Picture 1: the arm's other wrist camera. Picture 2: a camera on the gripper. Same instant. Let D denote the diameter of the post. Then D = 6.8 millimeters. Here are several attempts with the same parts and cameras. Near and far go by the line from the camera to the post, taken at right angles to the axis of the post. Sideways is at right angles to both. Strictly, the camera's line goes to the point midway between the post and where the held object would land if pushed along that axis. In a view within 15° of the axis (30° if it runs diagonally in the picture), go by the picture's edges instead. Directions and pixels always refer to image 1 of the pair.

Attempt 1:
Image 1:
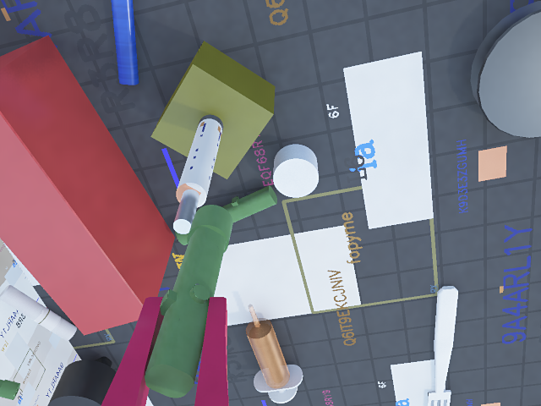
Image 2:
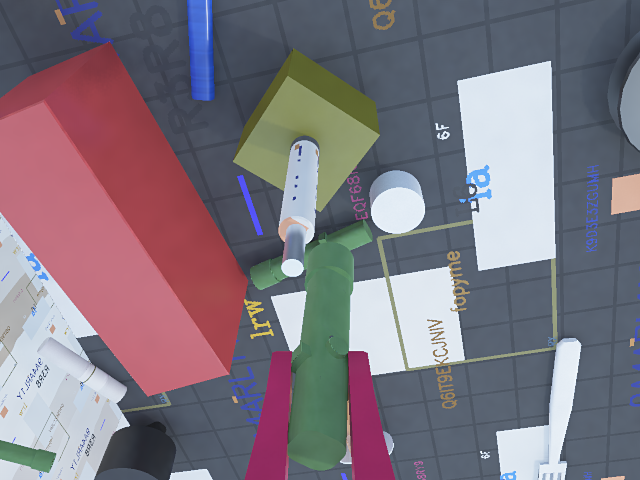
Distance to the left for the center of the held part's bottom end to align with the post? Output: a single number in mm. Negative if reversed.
10.4

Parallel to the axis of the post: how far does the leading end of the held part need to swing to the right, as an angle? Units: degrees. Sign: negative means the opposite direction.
-2

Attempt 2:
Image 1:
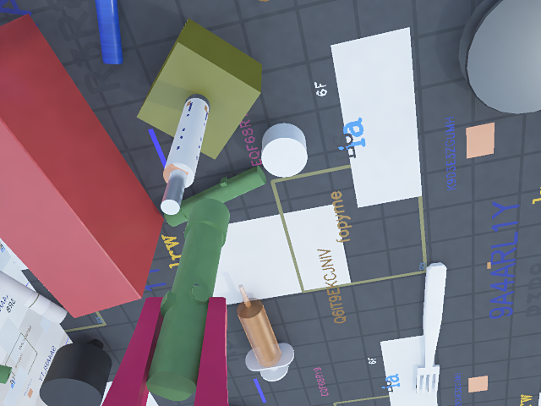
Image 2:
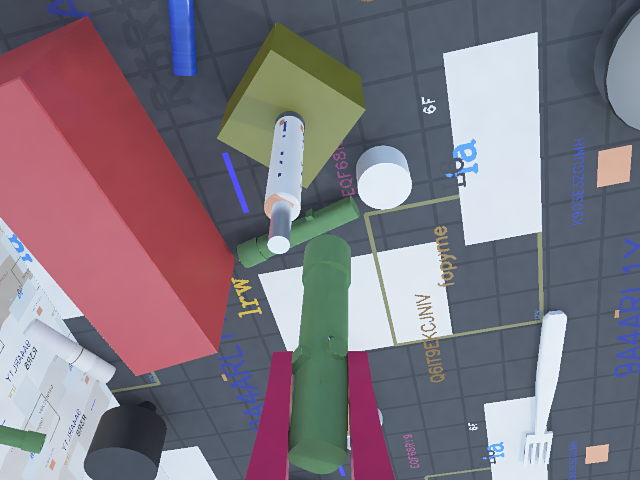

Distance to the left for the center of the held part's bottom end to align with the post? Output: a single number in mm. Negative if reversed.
14.4

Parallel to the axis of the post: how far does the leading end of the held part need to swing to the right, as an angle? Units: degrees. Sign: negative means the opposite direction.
-2

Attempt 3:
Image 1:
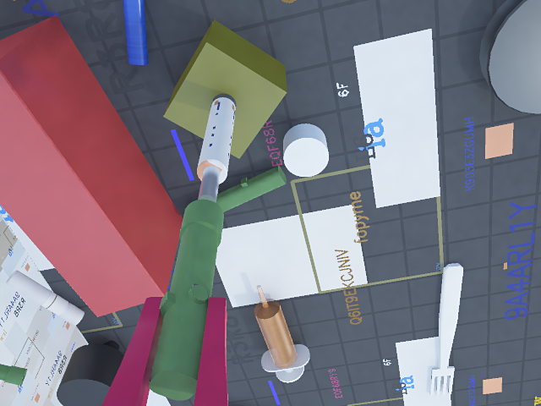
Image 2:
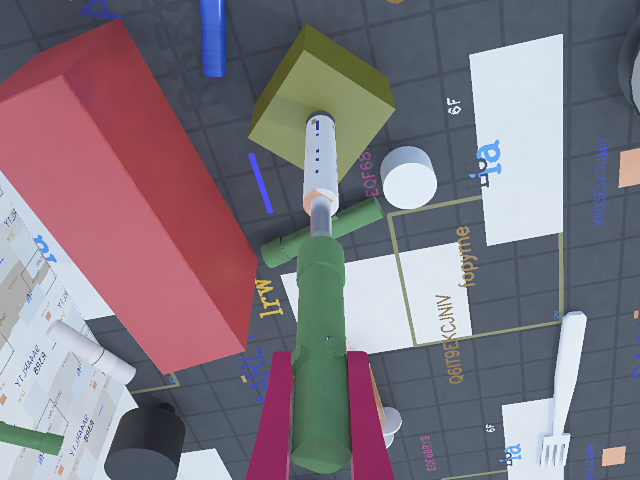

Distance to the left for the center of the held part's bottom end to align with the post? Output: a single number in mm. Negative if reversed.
0.0

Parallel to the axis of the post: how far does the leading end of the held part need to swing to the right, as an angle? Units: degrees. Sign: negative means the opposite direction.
0

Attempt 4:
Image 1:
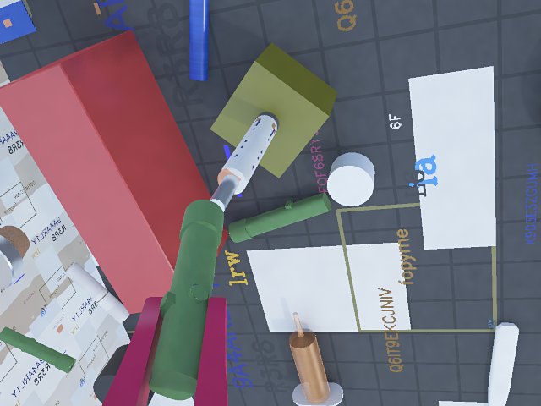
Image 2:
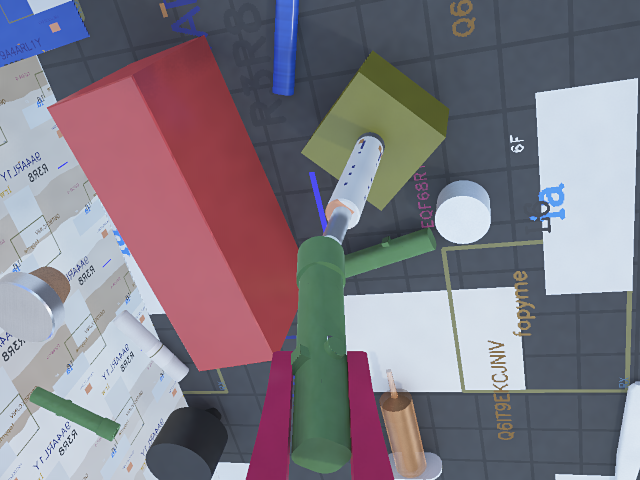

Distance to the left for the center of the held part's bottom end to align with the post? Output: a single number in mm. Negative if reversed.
-1.9

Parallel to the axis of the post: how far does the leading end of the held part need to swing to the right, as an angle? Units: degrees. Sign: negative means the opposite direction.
13

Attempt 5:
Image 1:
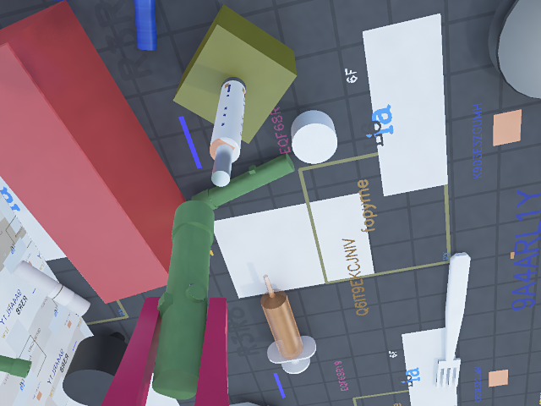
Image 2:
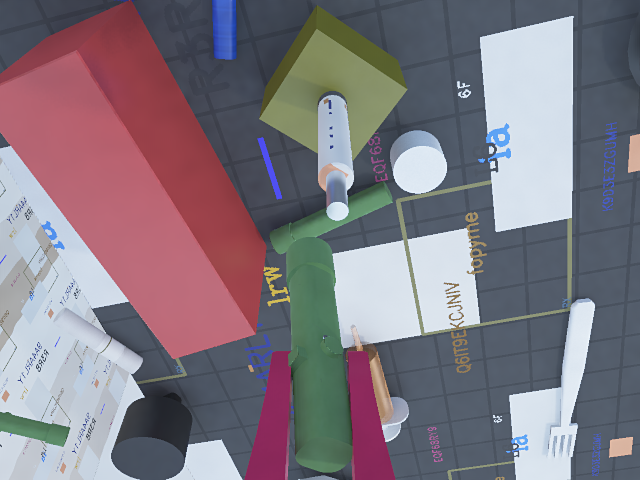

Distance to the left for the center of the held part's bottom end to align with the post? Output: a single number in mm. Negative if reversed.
-6.8

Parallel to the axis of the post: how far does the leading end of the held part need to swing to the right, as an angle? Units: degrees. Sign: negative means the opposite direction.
3

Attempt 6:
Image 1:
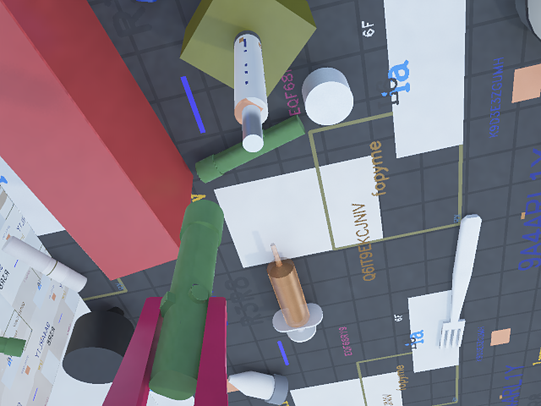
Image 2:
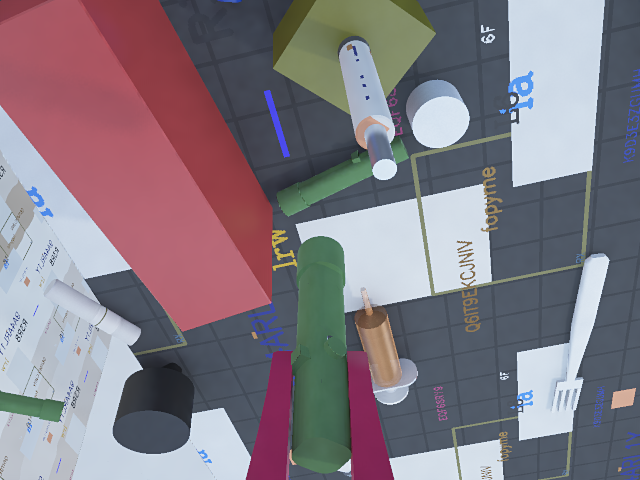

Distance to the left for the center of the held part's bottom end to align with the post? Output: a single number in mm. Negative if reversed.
-16.1

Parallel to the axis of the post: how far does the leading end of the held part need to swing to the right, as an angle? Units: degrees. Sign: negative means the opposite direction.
-3
